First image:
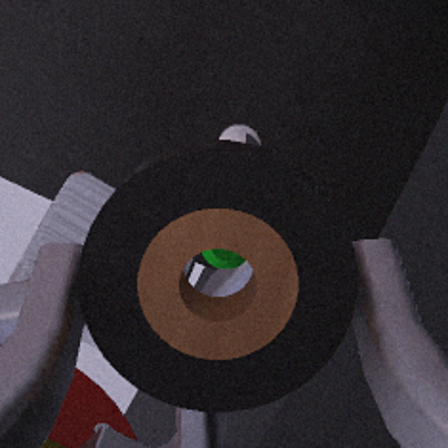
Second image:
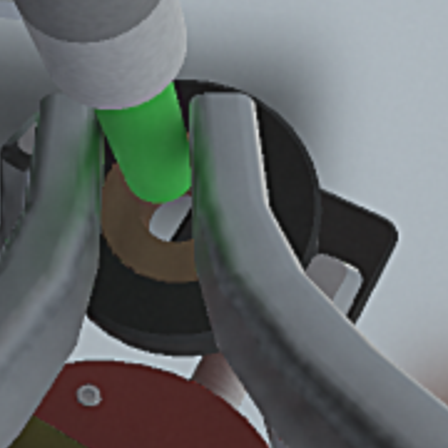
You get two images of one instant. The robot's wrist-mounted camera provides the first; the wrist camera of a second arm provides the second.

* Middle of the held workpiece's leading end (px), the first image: (218, 263)
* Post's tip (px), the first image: (225, 247)
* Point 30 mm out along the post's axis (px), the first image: (217, 308)
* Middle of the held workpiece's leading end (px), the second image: (178, 205)
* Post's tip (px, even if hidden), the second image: (161, 175)
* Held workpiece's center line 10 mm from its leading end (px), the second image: (184, 227)
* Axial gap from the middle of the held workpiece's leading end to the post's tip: 10 mm
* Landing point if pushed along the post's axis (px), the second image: (167, 176)
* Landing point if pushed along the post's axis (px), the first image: (221, 245)
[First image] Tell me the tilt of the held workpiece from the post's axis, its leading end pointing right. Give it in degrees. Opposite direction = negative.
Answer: -2
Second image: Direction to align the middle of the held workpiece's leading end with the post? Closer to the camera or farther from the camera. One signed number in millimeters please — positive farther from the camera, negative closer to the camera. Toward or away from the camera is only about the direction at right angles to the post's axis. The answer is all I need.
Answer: 0
